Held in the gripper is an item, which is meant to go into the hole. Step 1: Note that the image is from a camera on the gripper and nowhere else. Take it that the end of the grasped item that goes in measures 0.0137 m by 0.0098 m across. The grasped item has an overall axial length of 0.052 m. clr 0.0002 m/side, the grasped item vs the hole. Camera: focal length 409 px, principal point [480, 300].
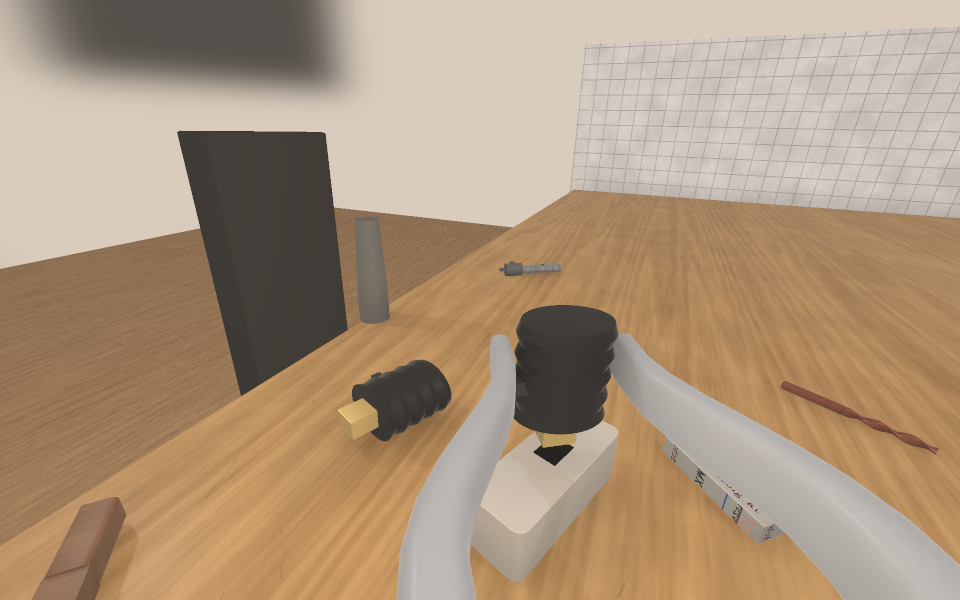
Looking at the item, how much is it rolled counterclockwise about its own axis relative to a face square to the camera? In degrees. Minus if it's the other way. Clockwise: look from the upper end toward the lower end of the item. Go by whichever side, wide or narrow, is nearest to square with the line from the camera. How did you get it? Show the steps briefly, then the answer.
Across its lower end, its midline runs from [539, 439] to [569, 435]
Square to the camera, that would run from [538, 434] to [570, 440]
So it's rolled about 26° counterclockwise
Final answer: +26

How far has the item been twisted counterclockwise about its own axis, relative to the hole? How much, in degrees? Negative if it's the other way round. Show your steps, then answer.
Across its lower end, its midline runs from [539, 439] to [569, 435]
Matched to the hole, that would run from [545, 445] to [563, 429]
So it's rolled about 35° clockwise
Final answer: -35

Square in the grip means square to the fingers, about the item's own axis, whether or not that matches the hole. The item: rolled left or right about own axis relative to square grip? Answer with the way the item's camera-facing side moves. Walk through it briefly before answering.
Across its lower end, its midline runs from [539, 439] to [569, 435]
Square in the fingers, that would run from [538, 437] to [570, 437]
So it's rolled about 8° right
Final answer: Right

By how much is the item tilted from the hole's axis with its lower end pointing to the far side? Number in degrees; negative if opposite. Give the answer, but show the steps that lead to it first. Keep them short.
If it were straight, the item would be seen about 50° from end-on
It's seen about 50° from end-on
Its upper end leans 50 - 50 = 0°
Final answer: 0

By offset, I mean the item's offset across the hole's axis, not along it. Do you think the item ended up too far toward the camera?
Yes

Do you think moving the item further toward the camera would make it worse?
Yes

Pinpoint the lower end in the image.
[554, 437]

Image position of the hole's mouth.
[553, 449]

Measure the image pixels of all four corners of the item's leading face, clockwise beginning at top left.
[535, 431], [565, 427], [574, 443], [542, 447]

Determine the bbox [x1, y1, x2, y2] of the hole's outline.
[533, 435, 573, 465]

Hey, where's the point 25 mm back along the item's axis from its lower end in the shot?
[560, 384]

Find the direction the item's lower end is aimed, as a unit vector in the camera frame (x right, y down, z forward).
[-0.02, 0.92, 0.38]

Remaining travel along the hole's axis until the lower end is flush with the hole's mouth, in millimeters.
7.9 mm

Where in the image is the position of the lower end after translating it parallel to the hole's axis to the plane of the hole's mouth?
[552, 452]

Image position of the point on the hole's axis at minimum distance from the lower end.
[555, 434]

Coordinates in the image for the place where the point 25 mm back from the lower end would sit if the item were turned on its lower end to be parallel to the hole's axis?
[560, 384]
